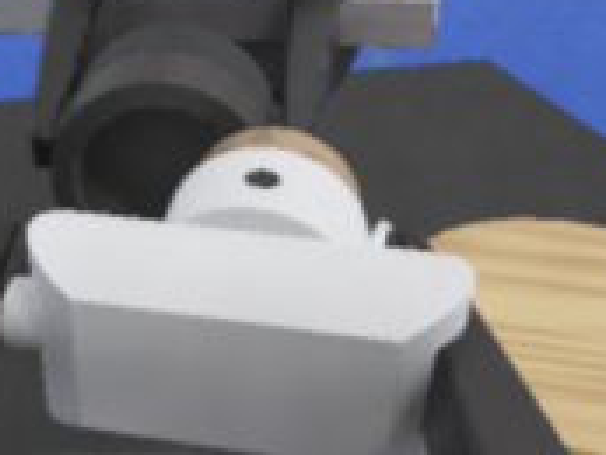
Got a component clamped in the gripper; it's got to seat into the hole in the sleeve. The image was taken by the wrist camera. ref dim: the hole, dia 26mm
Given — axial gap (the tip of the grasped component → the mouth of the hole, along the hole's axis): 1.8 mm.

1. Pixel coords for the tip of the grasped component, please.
(275, 199)

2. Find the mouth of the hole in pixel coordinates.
(160, 184)

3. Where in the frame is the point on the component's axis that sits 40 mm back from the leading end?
(231, 375)

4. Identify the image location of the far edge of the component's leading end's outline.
(264, 262)

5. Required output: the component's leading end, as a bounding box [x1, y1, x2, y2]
[198, 127, 356, 264]

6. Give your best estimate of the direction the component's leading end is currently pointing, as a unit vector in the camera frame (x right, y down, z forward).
[0.20, -0.54, 0.82]

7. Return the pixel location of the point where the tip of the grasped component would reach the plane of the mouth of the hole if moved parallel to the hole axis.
(275, 193)

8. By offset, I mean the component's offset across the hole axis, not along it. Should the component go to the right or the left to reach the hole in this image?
The left

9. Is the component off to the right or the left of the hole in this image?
The right

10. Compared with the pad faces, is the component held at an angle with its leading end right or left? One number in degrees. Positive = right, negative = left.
+9.1

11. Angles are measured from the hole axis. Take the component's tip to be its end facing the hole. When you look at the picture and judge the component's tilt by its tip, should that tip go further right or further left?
The tip should go further left.

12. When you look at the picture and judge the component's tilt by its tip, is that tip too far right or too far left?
The tip is too far right.
